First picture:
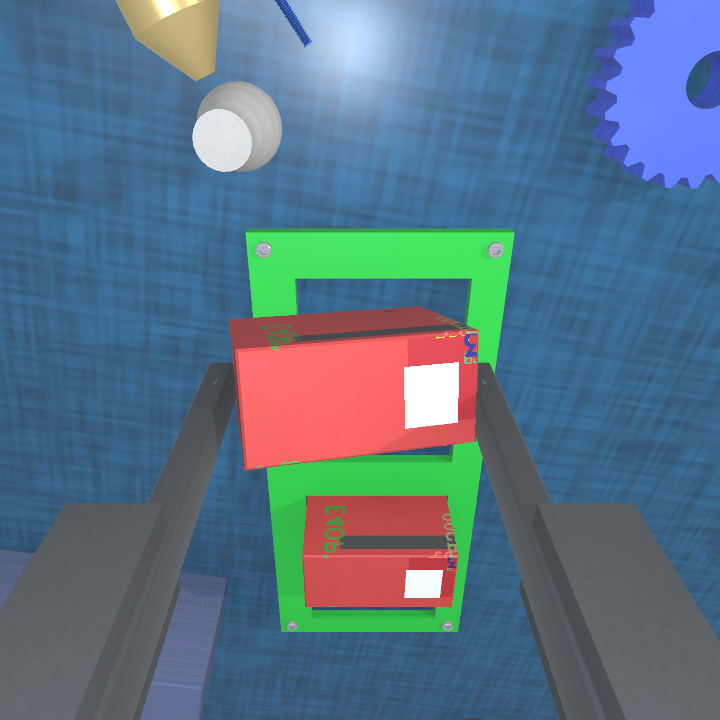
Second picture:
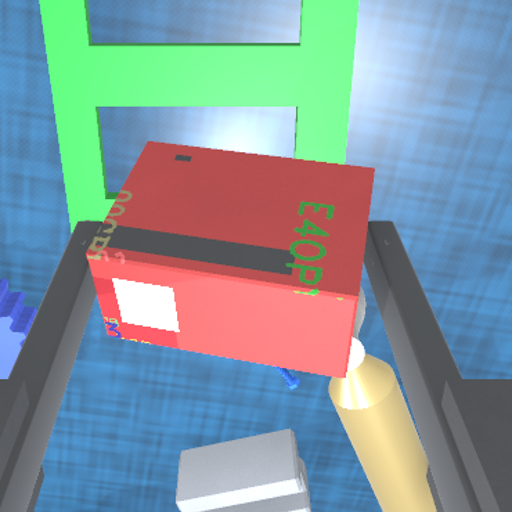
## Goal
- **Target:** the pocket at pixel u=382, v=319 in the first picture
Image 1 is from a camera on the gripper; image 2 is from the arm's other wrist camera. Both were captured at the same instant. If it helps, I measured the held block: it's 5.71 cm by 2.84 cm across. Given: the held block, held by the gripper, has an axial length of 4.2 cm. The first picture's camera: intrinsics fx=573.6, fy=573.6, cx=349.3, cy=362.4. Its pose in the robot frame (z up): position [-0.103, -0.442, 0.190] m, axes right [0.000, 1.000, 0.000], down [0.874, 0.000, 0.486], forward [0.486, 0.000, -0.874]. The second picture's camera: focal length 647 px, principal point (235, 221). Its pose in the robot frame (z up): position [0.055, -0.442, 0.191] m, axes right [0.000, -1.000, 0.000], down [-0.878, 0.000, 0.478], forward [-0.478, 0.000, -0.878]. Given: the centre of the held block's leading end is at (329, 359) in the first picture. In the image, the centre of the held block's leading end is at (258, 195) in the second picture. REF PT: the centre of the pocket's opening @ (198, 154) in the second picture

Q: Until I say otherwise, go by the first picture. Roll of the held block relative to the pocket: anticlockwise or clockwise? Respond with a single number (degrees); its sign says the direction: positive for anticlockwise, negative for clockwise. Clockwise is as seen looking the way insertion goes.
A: 0
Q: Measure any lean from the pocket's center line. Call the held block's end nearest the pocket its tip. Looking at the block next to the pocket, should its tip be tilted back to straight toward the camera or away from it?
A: Its tip should be tilted back toward the camera.
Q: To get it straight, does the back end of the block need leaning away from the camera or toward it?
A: Away from the camera
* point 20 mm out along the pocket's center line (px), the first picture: (385, 346)
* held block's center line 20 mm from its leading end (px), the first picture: (344, 375)
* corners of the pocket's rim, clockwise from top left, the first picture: (294, 278), (472, 278), (463, 357), (298, 357)
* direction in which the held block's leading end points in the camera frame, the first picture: [-0.23, -0.23, 0.95]
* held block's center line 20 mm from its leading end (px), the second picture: (241, 249)
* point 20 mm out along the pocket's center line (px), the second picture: (194, 183)
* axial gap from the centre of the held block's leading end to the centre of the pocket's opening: 28.0 mm
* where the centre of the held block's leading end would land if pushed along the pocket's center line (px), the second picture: (255, 154)
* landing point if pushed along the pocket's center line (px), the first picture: (332, 319)
